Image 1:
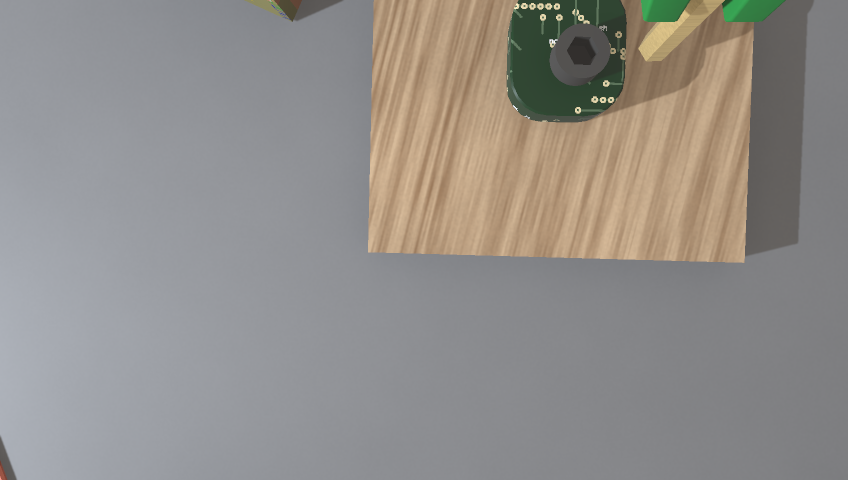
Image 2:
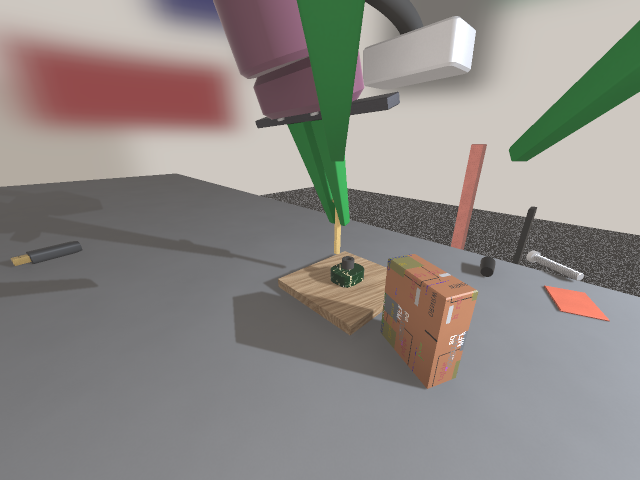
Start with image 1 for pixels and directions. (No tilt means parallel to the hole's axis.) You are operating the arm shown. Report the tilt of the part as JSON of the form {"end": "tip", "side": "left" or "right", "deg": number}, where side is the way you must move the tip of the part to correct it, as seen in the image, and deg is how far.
{"end": "tip", "side": "left", "deg": 2}
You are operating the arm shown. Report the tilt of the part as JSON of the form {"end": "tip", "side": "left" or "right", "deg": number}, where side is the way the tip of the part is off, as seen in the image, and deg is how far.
{"end": "tip", "side": "right", "deg": 2}
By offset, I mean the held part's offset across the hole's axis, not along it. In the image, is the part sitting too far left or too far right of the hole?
Right
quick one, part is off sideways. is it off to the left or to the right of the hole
to the right
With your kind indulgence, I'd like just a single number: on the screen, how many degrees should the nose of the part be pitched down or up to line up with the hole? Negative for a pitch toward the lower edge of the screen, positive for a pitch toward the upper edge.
+2°
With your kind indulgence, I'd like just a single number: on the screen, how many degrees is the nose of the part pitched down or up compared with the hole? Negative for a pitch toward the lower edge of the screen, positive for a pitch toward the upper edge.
-2°
